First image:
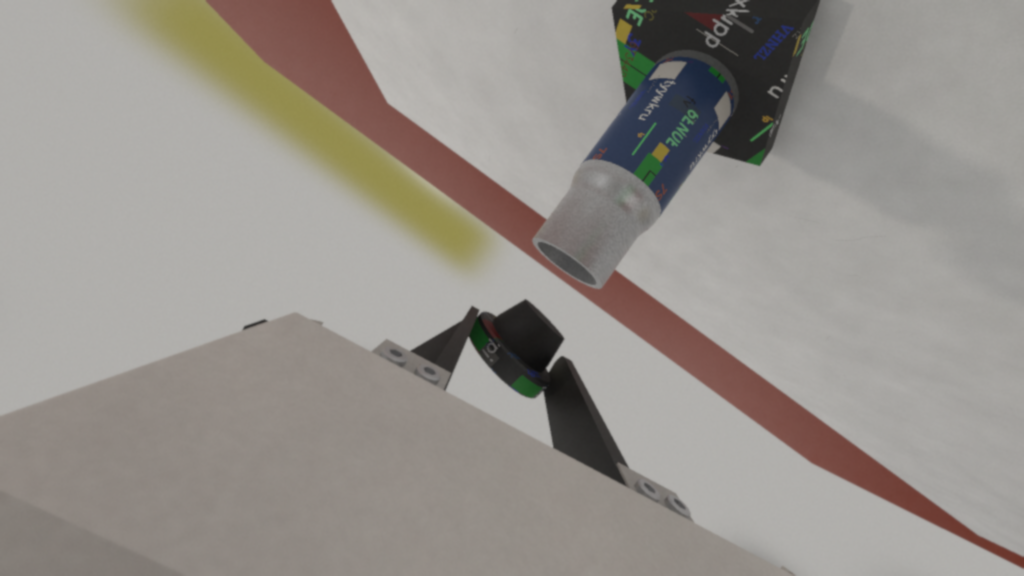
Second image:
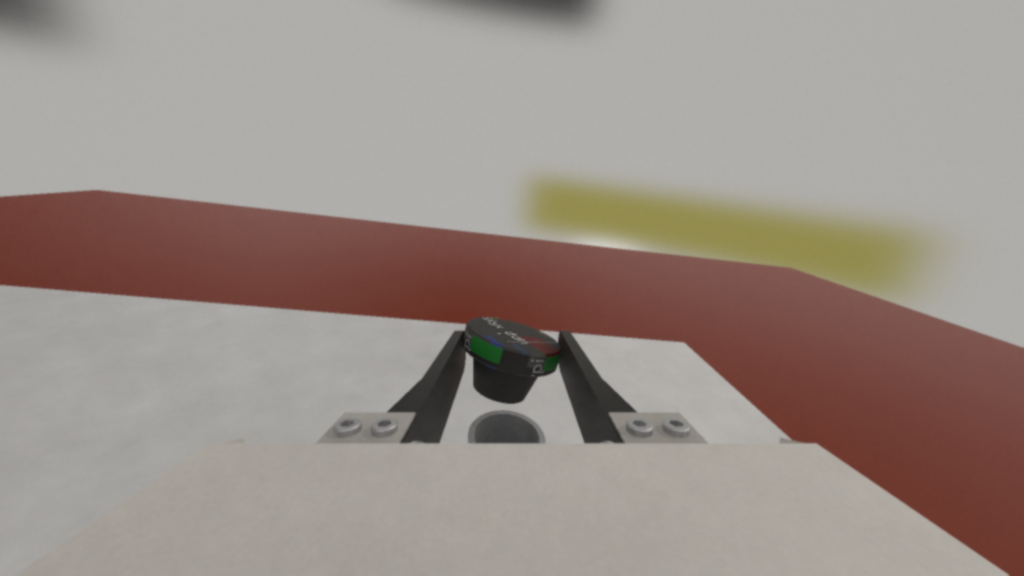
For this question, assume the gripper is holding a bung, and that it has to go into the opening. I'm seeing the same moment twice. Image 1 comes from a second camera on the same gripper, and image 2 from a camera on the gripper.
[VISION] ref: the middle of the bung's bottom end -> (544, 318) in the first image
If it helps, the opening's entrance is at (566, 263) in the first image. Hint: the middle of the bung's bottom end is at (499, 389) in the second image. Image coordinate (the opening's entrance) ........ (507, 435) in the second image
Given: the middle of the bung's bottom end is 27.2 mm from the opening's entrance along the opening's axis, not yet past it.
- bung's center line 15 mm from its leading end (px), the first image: (522, 340)
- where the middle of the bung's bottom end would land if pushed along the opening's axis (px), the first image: (578, 272)
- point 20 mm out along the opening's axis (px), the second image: (511, 403)
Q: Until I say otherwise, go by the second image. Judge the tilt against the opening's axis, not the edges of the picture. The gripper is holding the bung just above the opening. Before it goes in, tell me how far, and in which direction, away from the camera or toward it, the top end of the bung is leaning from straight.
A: 10 degrees, away from the camera
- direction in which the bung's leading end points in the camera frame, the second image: [-0.26, 0.95, 0.15]
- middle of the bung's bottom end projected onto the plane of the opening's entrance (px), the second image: (493, 434)
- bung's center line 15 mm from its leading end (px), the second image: (507, 361)
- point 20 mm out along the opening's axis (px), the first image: (541, 297)
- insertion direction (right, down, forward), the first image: [0.59, -0.80, 0.06]
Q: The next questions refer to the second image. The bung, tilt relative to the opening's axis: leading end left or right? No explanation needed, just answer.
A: left
